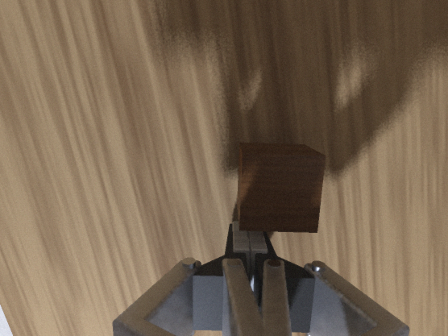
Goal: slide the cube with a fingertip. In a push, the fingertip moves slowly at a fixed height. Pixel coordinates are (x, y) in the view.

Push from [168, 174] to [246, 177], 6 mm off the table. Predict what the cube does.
It slides along with almost no turn.

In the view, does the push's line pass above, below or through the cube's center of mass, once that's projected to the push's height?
Through it

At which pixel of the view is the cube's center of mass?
[274, 183]

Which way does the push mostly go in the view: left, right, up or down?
right
